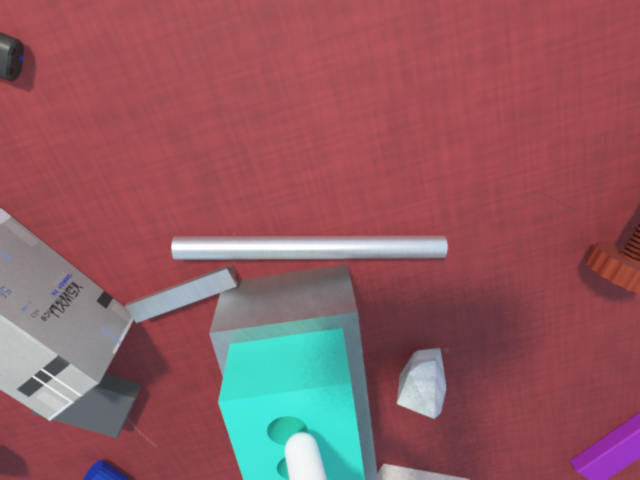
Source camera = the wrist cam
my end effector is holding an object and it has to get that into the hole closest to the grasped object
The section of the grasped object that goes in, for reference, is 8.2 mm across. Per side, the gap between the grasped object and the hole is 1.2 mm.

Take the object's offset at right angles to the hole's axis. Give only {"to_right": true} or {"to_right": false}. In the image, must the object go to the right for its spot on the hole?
{"to_right": false}

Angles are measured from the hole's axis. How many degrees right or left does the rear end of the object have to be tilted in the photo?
10.1° left.

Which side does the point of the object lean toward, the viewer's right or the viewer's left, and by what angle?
The viewer's left, 10.1°

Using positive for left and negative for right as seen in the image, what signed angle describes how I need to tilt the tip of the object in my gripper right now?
-10.1°
